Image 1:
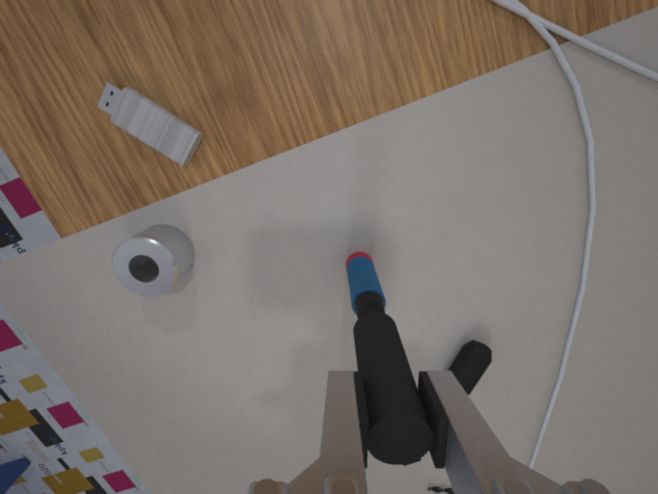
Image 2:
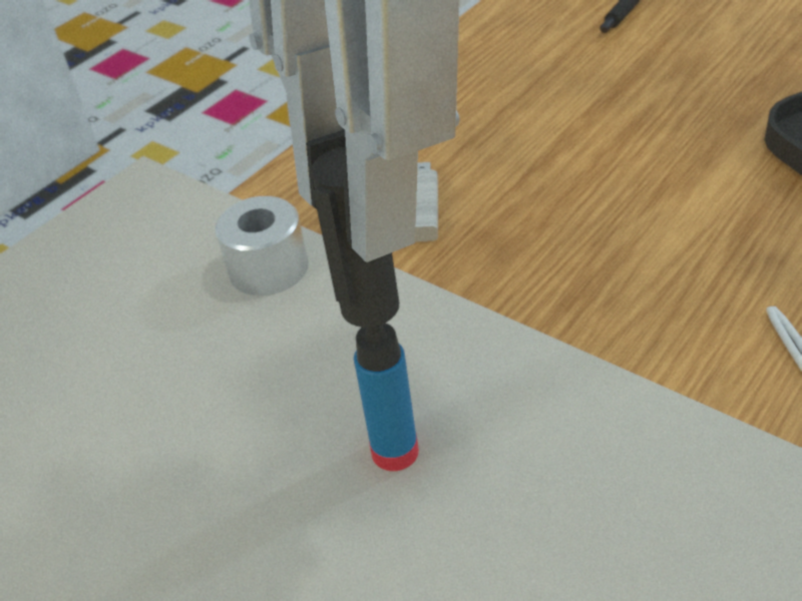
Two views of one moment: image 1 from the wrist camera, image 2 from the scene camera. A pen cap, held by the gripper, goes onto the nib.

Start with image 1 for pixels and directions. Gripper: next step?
It's lined up and straight, so guide it straight on.
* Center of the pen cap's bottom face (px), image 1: x=374, y=330
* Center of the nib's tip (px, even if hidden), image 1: x=372, y=320
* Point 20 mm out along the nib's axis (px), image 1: x=379, y=348
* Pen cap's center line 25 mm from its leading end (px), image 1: x=383, y=370
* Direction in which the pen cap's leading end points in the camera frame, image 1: [0.00, -0.34, 0.94]
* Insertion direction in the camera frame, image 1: [-0.01, -0.33, 0.94]
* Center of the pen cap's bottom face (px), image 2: x=370, y=307
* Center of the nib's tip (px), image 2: x=373, y=323
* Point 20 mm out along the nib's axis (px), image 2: x=365, y=276
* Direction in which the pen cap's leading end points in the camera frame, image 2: [0.11, 0.72, 0.69]
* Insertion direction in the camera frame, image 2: [0.10, 0.72, 0.69]
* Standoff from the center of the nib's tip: 7.2 mm
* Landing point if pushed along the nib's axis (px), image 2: x=373, y=323
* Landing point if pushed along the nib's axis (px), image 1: x=372, y=321
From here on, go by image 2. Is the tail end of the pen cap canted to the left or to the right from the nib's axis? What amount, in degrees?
1° left
